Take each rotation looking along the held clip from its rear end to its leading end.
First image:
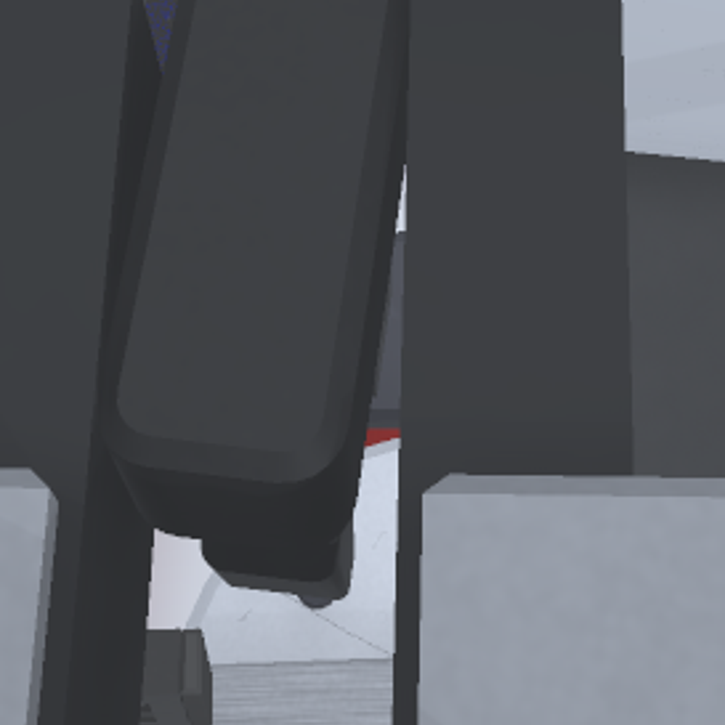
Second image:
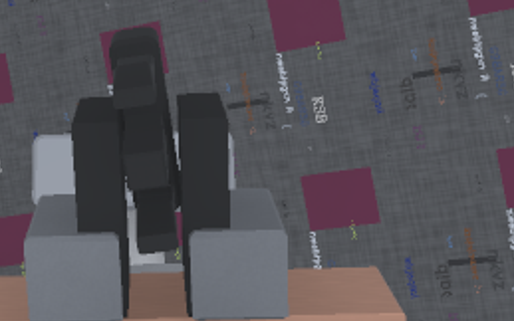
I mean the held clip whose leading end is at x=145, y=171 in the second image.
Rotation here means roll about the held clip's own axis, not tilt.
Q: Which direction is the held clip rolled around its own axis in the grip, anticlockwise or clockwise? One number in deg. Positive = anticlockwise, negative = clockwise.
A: -6
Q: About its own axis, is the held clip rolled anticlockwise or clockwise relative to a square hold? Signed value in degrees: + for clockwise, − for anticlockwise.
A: 6
